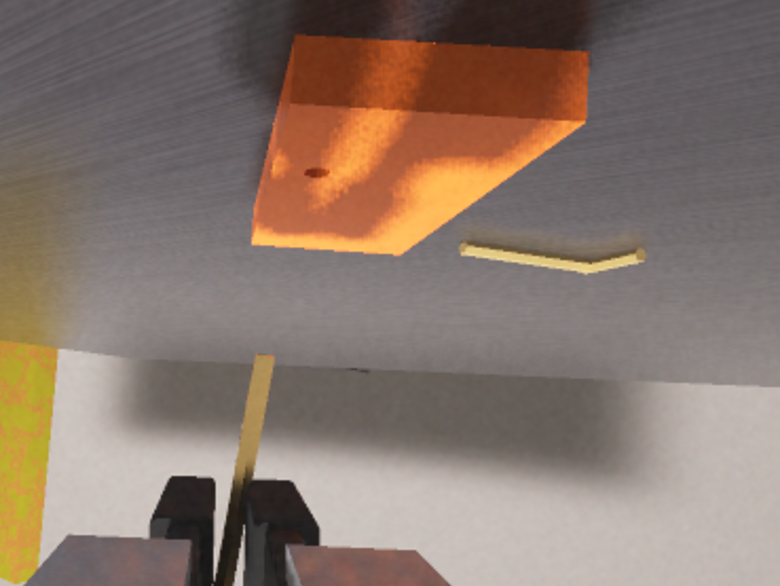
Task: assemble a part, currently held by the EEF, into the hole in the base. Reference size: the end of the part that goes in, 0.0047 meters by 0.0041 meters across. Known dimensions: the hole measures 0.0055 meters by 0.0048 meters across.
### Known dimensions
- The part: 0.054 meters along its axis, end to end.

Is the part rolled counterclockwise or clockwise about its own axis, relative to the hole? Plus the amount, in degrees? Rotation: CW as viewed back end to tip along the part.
Unclear from this view: somewhere between 12° clockwise and 33° counterclockwise. I'd look again from closer, or from another side.
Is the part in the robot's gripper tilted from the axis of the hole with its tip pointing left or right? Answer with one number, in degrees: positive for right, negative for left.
6
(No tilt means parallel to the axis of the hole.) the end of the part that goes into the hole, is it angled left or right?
right
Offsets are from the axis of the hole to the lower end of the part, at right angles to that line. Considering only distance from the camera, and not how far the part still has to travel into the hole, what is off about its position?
It is too far from the camera
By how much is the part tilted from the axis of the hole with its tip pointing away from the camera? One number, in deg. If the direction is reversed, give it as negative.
-1
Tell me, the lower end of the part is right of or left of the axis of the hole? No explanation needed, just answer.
left
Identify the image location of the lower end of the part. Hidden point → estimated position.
(265, 355)
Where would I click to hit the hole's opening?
(316, 173)
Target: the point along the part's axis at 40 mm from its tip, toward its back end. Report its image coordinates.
(231, 539)
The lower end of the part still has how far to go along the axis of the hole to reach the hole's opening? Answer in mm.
37.2 mm
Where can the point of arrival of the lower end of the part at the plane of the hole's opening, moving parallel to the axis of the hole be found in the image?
(277, 184)
